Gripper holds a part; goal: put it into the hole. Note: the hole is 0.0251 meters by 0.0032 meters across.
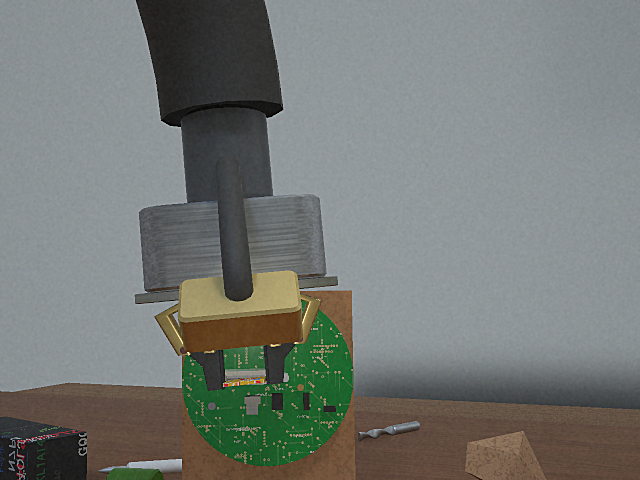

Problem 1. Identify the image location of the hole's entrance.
(245, 377)
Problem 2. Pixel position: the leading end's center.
(248, 379)
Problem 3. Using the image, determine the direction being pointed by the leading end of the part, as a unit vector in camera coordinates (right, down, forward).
[-0.02, 0.14, 0.99]
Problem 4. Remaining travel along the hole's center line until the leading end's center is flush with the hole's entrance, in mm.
Can't tell exactly from nearly end-on: probably 3 to 49 mm. A look from the side would settle it.
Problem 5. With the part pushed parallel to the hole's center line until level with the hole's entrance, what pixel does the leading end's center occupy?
(248, 376)
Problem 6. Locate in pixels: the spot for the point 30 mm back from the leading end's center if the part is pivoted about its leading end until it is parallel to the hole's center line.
(246, 385)
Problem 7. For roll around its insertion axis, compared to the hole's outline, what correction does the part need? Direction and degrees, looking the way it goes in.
Clockwise 4°
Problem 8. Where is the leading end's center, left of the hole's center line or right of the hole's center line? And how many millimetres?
right, 2.1 mm
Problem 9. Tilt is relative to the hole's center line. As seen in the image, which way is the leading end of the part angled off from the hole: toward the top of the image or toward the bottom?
bottom
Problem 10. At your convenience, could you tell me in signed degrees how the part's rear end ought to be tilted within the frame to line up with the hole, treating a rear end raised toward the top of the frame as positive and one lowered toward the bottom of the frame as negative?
-3°
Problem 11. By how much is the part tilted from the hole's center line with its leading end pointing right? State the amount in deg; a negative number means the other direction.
3
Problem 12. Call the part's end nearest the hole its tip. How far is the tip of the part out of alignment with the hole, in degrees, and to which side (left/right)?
3 degrees, right
